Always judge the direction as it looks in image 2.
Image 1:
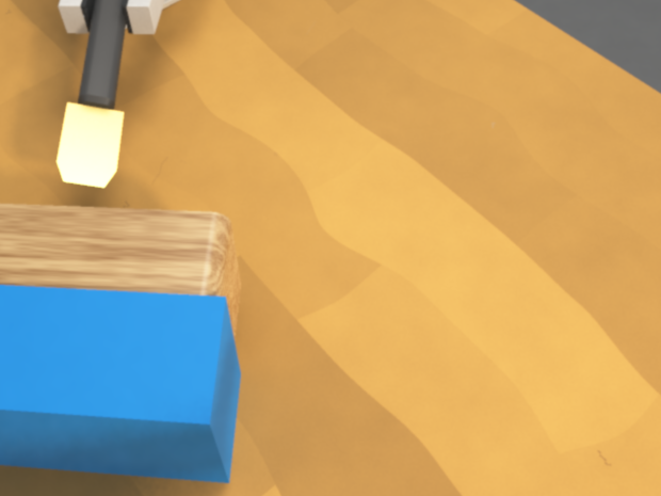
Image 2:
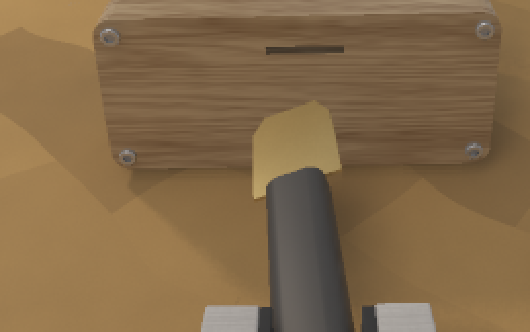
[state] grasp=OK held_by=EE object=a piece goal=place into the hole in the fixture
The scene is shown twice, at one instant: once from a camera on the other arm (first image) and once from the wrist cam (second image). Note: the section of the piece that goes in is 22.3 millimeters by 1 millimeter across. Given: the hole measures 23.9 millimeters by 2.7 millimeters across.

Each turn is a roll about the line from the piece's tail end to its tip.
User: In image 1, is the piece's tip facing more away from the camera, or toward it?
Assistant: toward
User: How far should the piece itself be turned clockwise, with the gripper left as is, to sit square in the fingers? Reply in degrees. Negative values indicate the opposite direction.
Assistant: 19
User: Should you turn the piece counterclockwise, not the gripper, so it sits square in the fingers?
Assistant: no
